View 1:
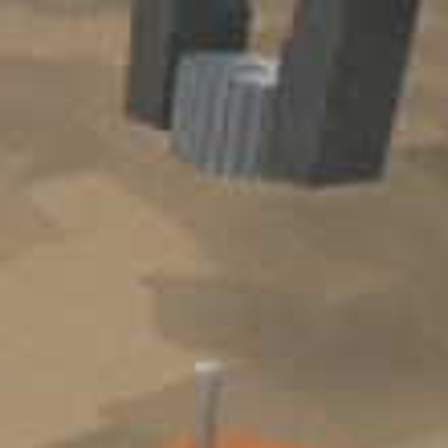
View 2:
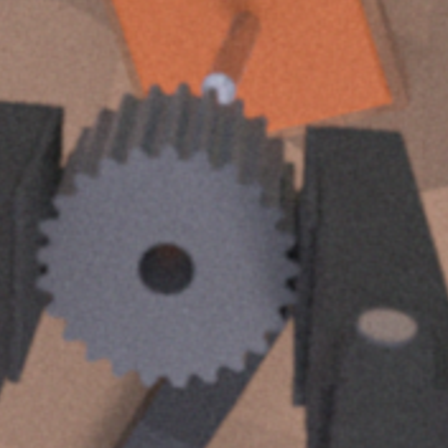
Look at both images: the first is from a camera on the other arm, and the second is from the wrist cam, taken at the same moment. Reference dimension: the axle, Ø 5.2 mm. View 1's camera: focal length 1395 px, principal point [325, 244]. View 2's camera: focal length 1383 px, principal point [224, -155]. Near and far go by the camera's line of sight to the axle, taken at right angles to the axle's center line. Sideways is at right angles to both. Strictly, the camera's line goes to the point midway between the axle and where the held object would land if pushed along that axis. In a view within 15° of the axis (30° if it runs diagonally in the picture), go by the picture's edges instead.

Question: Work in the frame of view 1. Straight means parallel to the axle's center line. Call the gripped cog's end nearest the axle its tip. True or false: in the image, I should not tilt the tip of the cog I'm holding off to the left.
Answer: True
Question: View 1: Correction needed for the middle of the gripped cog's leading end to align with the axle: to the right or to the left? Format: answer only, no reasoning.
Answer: left
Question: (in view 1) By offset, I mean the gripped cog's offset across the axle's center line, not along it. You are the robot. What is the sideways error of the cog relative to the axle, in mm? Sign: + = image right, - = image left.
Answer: +4 mm
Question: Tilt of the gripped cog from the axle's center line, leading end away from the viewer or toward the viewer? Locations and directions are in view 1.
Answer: away
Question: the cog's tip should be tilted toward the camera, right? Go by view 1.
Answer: yes
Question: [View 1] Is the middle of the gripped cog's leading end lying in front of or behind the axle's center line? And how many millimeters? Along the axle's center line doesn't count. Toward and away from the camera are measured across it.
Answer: behind, 1 mm
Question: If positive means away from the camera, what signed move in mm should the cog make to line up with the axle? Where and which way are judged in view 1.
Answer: -1 mm
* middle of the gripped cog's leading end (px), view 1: [242, 160]
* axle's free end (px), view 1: [206, 364]
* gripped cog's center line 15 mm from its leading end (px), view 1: [253, 82]
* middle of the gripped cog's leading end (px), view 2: [180, 193]
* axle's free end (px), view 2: [217, 92]
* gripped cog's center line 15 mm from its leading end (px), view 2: [168, 257]
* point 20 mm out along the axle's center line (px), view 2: [192, 149]
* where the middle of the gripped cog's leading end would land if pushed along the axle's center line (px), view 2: [232, 70]
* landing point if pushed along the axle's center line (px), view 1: [228, 363]
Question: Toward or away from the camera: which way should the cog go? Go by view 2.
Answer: Away from the camera
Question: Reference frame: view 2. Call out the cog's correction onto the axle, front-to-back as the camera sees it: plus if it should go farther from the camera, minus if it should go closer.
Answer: +4 mm
